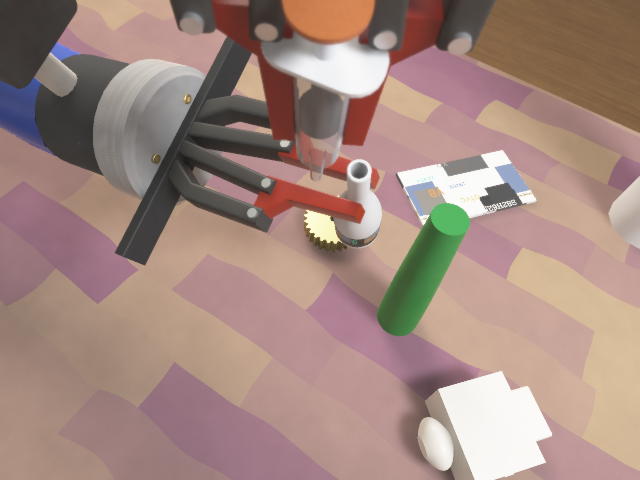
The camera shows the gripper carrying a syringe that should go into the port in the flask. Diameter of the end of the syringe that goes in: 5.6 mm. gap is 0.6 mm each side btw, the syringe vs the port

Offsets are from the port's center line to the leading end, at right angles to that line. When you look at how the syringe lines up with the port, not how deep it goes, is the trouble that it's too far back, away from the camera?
No
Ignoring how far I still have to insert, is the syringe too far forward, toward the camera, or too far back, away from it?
It's too far forward.
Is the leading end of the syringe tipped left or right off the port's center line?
Left
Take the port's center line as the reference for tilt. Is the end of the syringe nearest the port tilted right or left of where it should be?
left
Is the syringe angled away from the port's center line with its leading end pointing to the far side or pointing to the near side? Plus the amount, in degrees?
1° to the far side
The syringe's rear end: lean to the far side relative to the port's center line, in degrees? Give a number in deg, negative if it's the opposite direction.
-1
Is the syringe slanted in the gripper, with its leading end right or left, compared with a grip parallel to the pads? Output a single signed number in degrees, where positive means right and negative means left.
0
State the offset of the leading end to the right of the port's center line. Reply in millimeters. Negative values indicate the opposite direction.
-16.3
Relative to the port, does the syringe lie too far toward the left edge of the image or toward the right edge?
It lies too far toward the left edge.
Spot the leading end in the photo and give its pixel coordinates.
(316, 175)
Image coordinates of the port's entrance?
(359, 170)
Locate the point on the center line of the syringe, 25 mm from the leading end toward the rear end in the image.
(317, 149)
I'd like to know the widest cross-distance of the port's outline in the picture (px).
18
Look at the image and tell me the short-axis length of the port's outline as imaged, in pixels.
17
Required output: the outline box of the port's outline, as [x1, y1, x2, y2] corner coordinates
[350, 162, 368, 178]
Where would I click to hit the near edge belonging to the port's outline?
(359, 178)
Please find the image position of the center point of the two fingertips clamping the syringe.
(319, 129)
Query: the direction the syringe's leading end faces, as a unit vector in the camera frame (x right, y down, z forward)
[-0.02, 0.21, 0.98]
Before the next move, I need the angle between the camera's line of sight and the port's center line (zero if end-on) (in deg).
21
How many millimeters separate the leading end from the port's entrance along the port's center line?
2.2 mm
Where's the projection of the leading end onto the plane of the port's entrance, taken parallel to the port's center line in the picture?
(316, 177)
